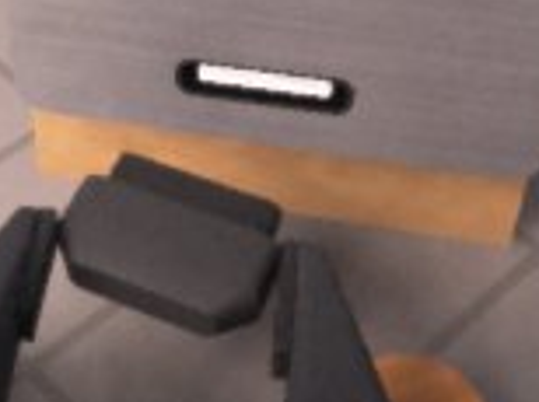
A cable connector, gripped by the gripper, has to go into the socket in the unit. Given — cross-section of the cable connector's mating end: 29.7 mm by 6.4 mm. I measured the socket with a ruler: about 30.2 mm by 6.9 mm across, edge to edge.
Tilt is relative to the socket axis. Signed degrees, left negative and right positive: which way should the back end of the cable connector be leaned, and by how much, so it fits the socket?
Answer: +12°

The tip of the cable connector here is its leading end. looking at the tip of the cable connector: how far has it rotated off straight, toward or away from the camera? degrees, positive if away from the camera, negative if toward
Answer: -4°

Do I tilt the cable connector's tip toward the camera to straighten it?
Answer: No.

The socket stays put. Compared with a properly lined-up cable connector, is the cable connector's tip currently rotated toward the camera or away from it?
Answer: The tip is rotated 4° toward the camera.

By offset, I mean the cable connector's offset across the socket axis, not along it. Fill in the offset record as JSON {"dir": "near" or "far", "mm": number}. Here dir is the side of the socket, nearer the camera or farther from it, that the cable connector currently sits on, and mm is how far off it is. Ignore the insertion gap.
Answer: {"dir": "far", "mm": 3.8}

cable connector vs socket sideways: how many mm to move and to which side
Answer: 7.2 mm, right

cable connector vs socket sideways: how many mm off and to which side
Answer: 7.2 mm, left
